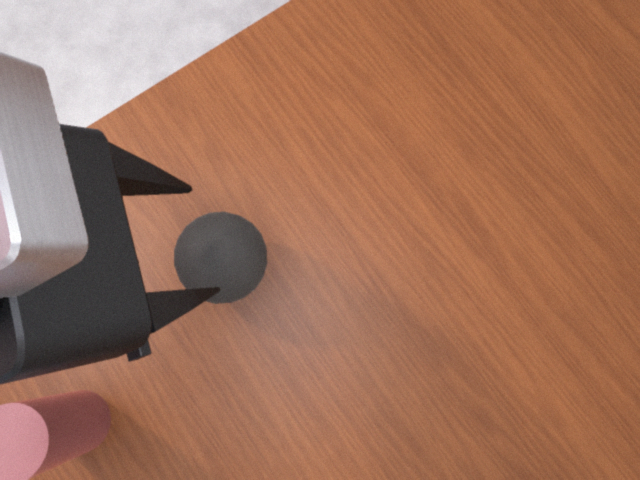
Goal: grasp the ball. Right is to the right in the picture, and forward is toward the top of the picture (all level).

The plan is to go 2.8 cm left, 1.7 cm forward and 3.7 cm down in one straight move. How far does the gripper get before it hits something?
About 2.5 cm
